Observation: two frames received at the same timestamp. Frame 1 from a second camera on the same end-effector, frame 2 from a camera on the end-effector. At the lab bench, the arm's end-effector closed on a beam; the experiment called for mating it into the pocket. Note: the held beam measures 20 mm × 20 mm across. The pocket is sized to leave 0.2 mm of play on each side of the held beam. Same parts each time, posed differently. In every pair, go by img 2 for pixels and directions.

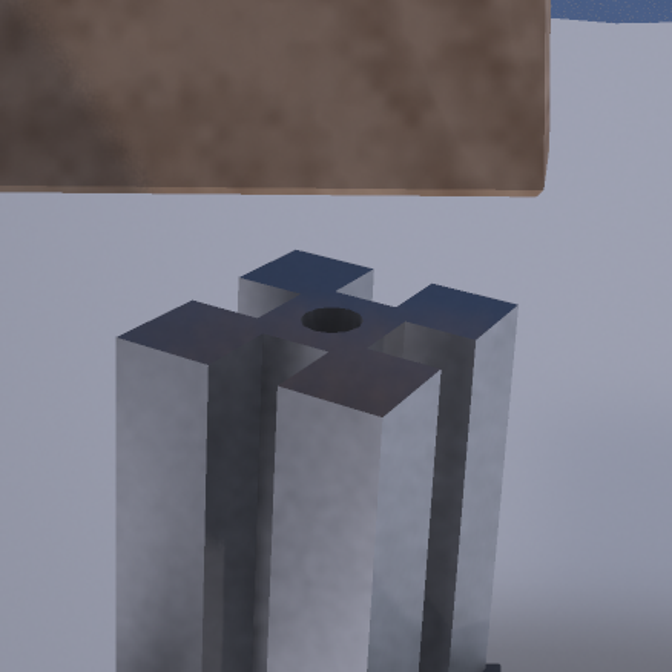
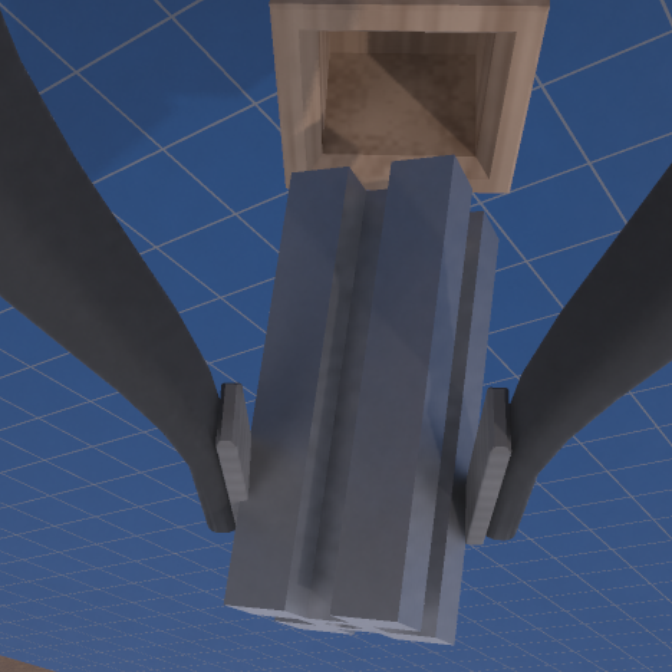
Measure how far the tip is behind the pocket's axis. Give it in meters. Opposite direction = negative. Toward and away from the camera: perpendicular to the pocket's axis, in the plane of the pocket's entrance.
0.0044
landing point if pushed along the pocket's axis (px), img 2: (401, 136)

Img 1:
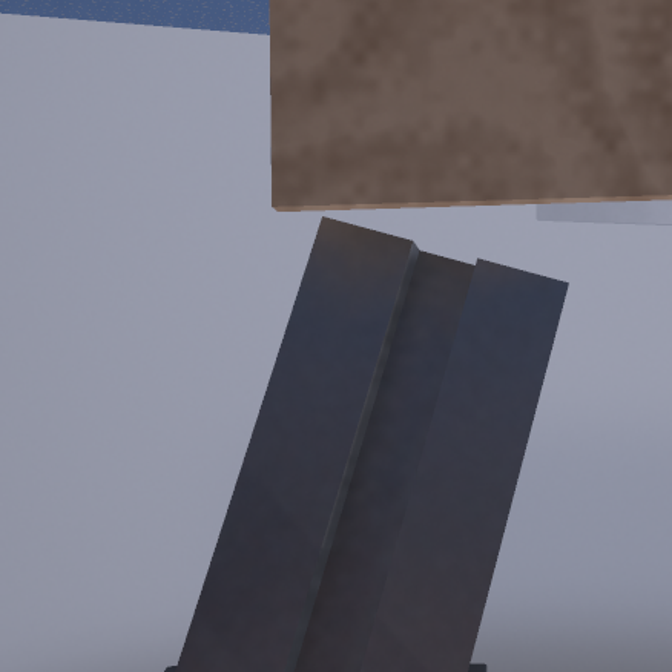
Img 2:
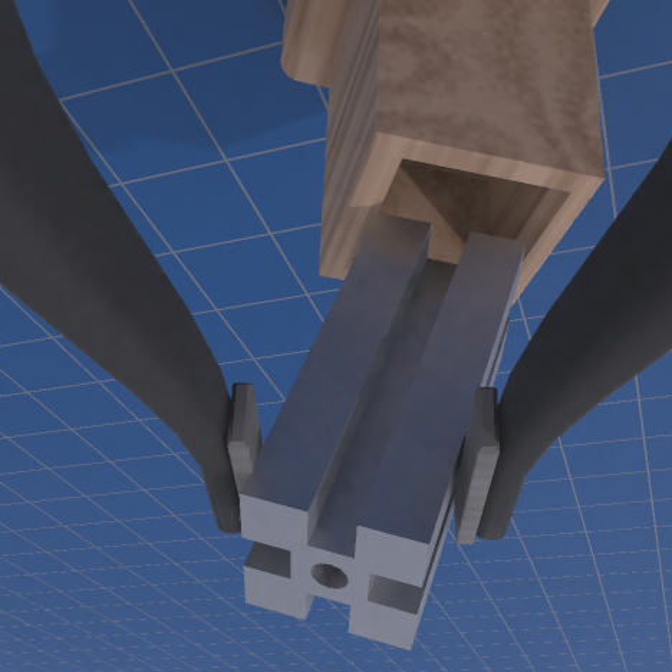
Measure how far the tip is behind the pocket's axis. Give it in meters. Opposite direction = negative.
0.0029
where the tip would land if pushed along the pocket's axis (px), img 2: (442, 246)

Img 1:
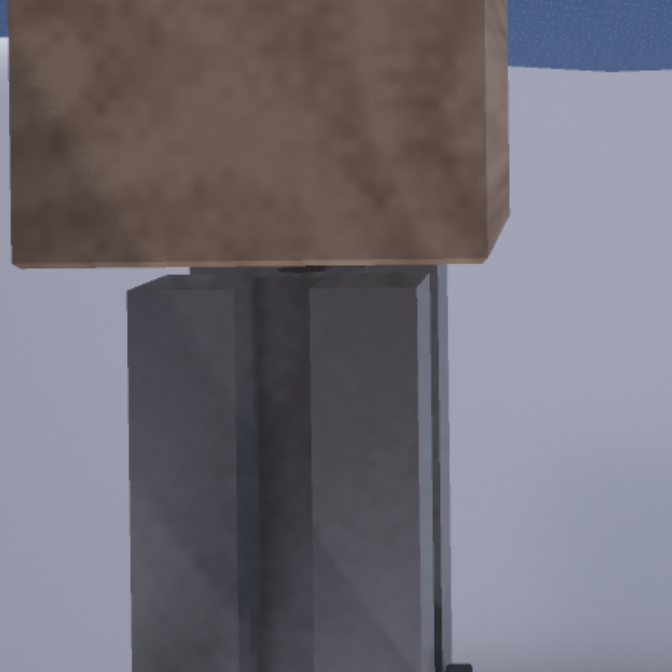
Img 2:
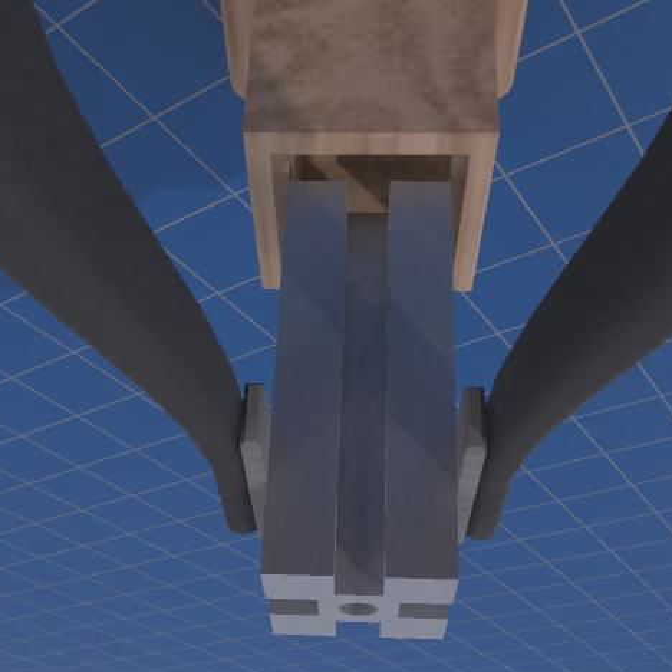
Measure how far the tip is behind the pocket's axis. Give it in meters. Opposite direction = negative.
0.0000
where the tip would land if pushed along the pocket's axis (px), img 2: (367, 221)
